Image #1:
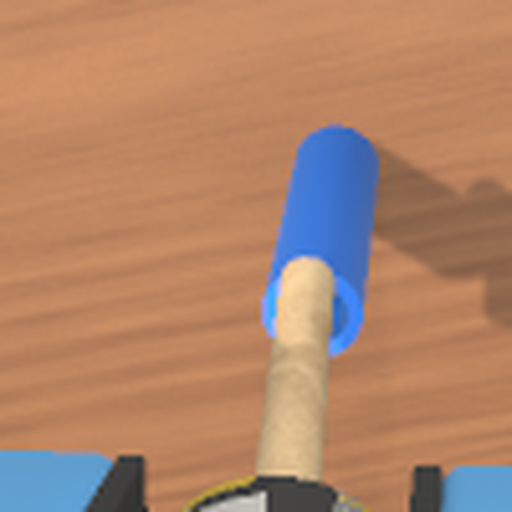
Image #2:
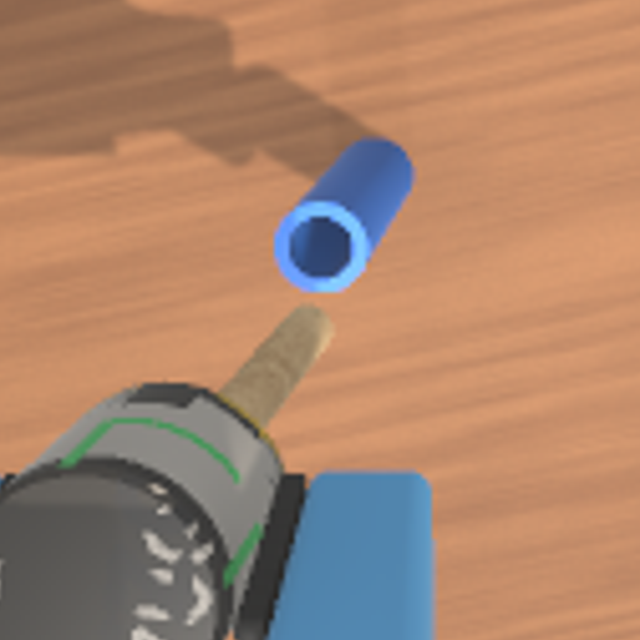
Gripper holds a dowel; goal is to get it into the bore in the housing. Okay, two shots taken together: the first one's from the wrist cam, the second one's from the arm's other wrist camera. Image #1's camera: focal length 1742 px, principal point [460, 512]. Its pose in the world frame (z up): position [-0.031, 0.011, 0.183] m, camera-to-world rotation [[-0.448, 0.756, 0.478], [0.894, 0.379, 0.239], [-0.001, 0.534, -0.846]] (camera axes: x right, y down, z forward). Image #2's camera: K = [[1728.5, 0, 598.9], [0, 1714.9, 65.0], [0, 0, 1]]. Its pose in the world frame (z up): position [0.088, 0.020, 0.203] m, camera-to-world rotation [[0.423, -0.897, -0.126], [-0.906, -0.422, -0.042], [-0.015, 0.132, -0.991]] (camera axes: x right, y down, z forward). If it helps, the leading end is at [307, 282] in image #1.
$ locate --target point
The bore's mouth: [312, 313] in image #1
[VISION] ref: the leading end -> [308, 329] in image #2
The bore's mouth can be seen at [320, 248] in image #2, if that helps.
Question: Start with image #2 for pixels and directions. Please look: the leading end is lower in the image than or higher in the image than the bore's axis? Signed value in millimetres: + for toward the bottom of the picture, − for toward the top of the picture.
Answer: +6.3
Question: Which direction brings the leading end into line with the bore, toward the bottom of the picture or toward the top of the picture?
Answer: up
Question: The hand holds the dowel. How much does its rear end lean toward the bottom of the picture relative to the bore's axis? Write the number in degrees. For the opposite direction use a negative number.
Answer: -1
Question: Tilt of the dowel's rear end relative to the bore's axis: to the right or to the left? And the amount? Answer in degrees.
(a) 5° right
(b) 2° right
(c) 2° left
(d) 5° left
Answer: c
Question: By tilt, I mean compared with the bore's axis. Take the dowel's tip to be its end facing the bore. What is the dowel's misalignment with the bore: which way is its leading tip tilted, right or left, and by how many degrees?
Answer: Right, 2 degrees
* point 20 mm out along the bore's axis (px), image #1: [295, 419]
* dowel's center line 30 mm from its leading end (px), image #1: [289, 464]
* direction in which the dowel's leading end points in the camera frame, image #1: [-0.03, -0.55, 0.83]
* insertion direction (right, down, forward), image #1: [0.00, -0.53, 0.85]
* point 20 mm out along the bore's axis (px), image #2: [280, 302]
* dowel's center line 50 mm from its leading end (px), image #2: [147, 526]
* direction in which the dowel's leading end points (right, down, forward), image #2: [0.05, -0.11, 0.99]
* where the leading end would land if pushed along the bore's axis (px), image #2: [320, 309]
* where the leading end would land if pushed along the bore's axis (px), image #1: [313, 250]
